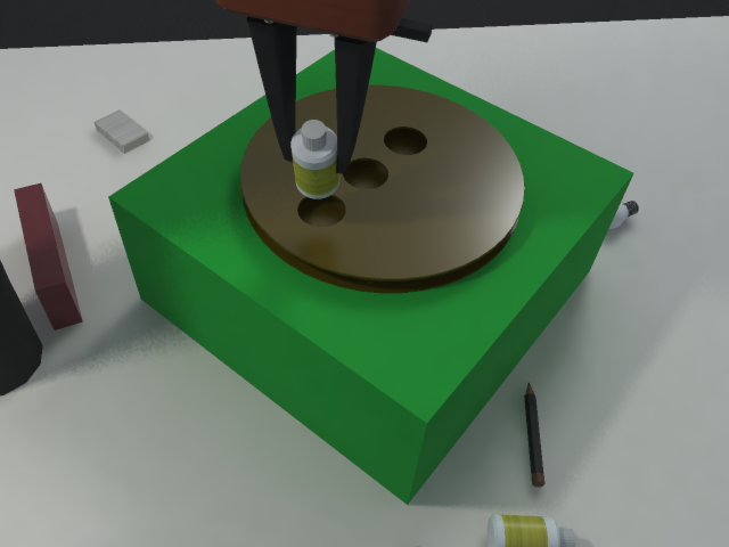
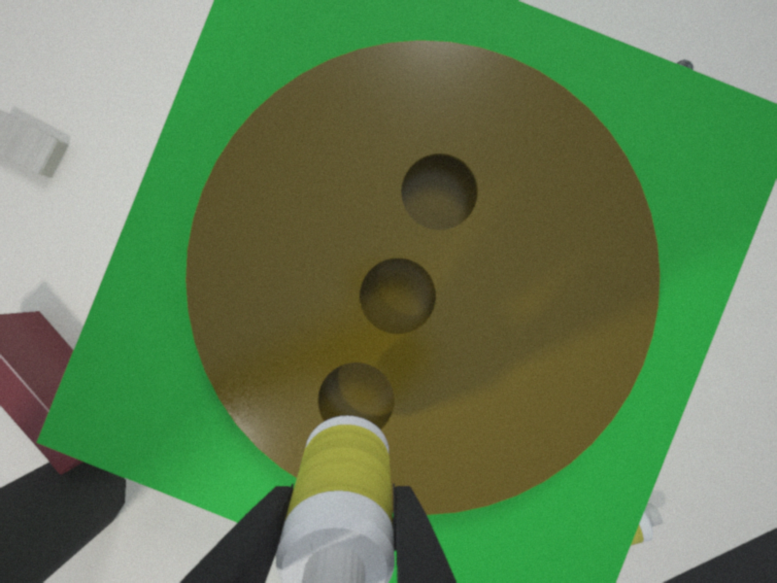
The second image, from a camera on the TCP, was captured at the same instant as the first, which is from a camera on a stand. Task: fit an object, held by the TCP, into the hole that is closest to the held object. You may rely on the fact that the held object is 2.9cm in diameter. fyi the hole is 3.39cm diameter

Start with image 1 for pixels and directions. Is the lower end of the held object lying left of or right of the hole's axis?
Left
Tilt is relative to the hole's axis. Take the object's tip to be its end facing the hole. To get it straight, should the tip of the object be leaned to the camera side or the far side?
Lean it 13° to the camera side.
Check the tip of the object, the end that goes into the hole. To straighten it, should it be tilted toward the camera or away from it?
Toward the camera
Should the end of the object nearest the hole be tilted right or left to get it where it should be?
left
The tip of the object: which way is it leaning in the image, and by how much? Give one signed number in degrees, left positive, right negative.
-2°
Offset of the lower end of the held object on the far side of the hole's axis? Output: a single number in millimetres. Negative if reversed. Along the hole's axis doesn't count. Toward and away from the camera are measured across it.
-6.5
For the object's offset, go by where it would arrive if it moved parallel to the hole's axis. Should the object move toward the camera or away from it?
away
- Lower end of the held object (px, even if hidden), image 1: (317, 182)
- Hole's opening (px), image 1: (321, 209)
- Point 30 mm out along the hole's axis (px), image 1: (321, 177)
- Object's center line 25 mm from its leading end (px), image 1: (316, 159)
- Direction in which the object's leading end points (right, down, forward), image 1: [-0.01, 0.45, 0.89]
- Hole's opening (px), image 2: (356, 400)
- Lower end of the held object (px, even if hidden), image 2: (347, 449)
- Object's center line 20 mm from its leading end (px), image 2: (342, 493)
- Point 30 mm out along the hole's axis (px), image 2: (349, 427)
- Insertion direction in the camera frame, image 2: [0.00, 0.00, 1.00]
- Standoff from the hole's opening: 32.1 mm
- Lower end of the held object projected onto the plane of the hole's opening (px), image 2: (355, 416)
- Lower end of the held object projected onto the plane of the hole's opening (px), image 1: (318, 216)
